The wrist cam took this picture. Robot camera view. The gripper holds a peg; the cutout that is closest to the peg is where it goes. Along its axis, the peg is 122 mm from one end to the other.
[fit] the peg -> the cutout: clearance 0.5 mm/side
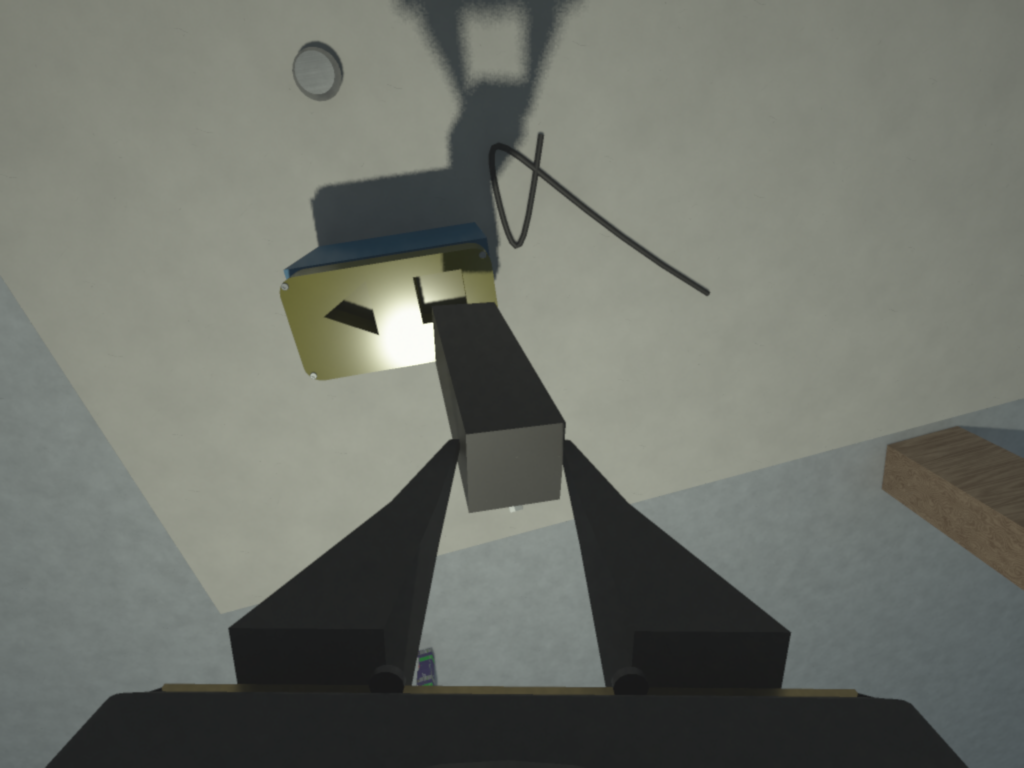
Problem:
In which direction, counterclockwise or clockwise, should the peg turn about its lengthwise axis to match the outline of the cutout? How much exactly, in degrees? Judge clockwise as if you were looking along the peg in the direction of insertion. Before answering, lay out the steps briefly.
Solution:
Across its leading end, its midline runs from (433, 335) to (494, 330)
Matched to the cutout, that would run from (434, 339) to (494, 327)
So it's rolled about 7° clockwise
So: 7° counterclockwise
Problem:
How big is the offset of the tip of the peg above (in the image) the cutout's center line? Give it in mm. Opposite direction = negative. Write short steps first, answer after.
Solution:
Leading end at (464, 332), cutout at (441, 297)
Gap along the axis ≈ 92.6 mm
Pushed straight in, it lands at (457, 294)
Its miss has a component of 2.2 px toward the top of the picture
Scale that way ≈ 1.36 px/mm
Offset = 2.2 / 1.36 = 1.6 mm
So: 1.6
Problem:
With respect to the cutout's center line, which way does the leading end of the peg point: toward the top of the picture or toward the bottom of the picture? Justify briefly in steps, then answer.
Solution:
Leading end at (464, 332)
50 mm back along its center line: (480, 374)
If it were straight, that would be at (470, 365)
The difference has a component of 9.8 px toward the bottom of the picture
At about 1.98 px/mm, that's 9.8 / 1.98 = 4.9 mm
Its rear end leans asin(4.9 / 50) = 6° that way, so its leading end points toward the top of the picture
So: up
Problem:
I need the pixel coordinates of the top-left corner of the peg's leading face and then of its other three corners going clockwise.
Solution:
(431, 305), (494, 301), (494, 357), (435, 363)
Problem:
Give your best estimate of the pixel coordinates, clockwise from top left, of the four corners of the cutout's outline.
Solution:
(412, 277), (461, 269), (469, 316), (422, 324)
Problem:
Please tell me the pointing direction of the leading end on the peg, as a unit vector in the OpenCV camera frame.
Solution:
[-0.22, -0.47, 0.85]
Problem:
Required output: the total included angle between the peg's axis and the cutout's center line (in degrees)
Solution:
8
